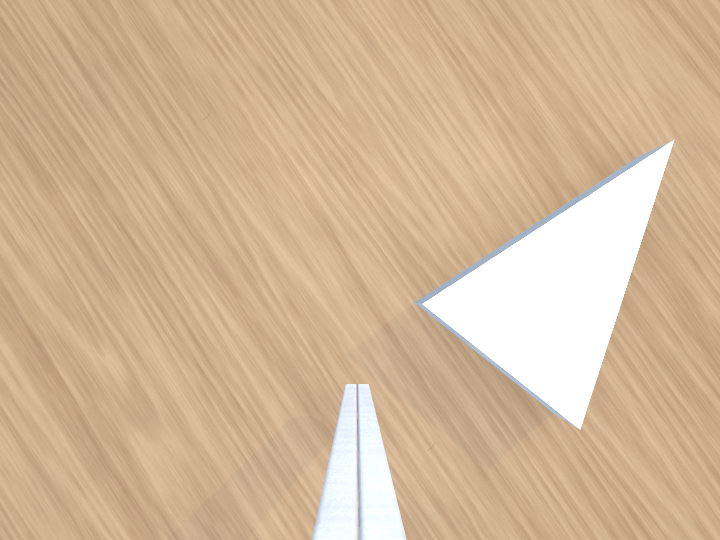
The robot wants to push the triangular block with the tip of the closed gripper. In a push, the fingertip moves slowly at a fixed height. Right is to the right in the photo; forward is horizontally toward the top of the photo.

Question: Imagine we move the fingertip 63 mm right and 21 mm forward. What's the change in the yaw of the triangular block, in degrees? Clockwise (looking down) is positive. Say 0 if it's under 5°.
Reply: -12

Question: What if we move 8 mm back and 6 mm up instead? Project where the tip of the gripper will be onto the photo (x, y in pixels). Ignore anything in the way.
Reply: (357, 428)

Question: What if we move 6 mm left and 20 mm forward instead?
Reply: (339, 341)

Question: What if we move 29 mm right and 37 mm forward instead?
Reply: (440, 290)

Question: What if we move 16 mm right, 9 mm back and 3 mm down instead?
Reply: (402, 422)

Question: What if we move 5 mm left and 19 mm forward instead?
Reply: (343, 342)
